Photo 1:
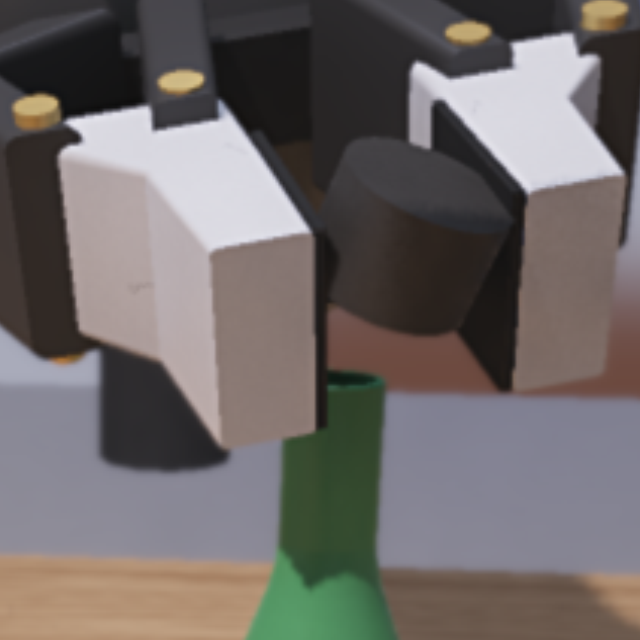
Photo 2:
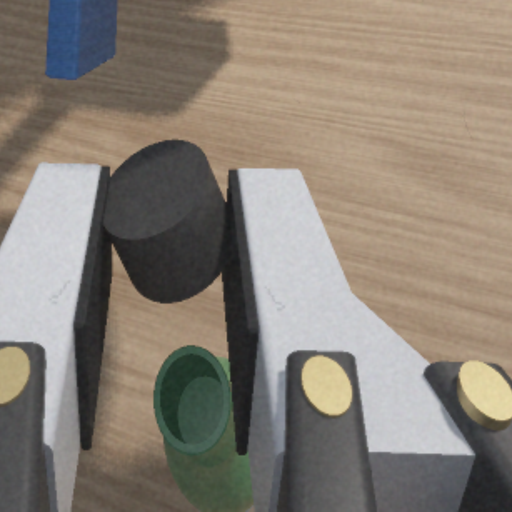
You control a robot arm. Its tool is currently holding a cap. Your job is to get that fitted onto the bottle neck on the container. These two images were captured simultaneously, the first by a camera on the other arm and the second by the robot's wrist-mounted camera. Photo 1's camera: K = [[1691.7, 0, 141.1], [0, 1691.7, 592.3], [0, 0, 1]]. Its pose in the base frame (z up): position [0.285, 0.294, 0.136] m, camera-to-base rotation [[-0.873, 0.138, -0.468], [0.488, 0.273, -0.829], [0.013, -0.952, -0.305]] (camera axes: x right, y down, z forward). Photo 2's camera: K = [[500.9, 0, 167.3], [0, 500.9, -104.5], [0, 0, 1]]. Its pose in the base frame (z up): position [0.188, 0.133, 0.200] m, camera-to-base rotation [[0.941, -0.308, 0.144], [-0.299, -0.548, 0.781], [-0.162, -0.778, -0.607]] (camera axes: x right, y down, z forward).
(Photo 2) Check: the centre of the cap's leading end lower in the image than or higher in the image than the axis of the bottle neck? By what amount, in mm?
15 mm higher
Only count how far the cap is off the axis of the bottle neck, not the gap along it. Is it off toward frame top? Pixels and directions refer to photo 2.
Yes
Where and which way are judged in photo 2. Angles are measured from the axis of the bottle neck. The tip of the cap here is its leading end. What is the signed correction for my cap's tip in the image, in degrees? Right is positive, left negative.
-13°
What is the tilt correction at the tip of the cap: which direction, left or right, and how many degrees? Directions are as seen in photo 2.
Left, 13°
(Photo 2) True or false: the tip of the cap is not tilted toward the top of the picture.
True
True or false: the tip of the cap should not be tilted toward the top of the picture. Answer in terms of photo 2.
False
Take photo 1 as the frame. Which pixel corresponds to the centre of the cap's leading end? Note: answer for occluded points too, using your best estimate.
[381, 288]
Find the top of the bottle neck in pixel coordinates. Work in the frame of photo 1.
[335, 378]
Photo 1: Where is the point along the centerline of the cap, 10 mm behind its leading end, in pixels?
[424, 196]
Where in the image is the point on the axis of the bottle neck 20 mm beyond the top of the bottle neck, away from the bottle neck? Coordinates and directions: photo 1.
[344, 185]
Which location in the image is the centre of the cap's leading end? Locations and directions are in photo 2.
[181, 245]
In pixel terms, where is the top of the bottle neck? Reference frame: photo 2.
[191, 396]
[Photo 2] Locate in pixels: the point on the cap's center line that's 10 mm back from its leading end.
[157, 191]
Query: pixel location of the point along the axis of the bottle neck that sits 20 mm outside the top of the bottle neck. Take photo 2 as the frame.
[168, 367]
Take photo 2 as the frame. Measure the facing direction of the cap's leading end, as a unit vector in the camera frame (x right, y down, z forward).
[0.36, 0.91, 0.21]
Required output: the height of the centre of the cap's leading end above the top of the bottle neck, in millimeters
11
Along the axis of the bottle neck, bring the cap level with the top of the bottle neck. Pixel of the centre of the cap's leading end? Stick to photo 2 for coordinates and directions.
[192, 270]
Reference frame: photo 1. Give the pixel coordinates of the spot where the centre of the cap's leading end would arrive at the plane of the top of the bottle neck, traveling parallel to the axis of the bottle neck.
[375, 405]
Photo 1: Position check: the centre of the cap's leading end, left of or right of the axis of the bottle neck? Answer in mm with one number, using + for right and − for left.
4
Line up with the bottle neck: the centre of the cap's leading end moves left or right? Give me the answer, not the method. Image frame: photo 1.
Left
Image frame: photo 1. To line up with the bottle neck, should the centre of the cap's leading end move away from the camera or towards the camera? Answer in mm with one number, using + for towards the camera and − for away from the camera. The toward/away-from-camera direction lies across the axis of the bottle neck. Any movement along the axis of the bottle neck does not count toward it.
-14
